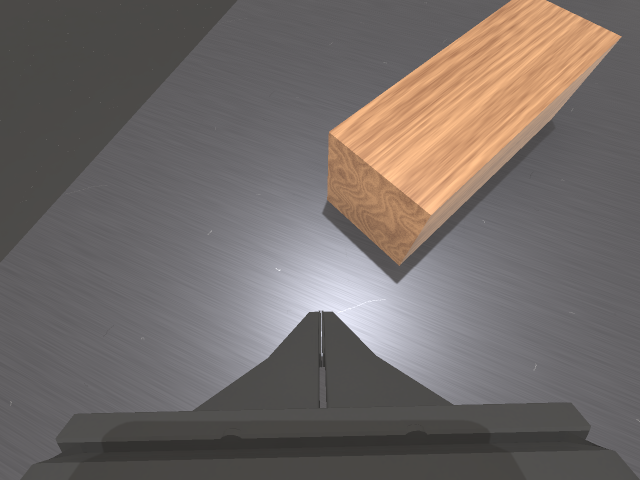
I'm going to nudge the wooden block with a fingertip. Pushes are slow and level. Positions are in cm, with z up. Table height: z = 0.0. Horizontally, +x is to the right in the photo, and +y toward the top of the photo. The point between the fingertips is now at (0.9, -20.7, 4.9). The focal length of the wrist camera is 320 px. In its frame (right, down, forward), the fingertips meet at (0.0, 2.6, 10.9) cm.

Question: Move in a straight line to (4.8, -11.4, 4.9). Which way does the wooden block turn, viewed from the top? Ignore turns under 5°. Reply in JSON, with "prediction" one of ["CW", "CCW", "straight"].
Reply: {"prediction": "CW"}
